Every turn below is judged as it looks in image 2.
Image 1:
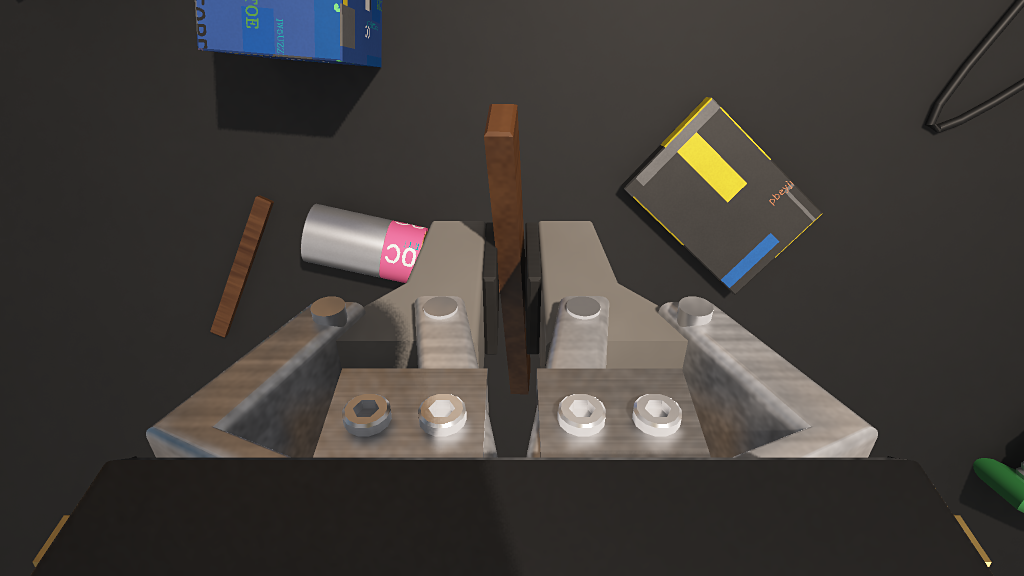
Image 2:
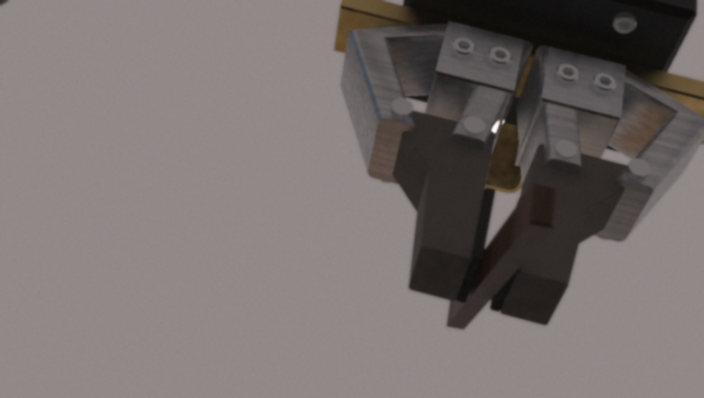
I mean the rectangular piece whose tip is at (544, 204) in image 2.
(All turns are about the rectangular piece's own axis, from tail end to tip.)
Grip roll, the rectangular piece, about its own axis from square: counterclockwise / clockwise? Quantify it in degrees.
counterclockwise, 5 deg
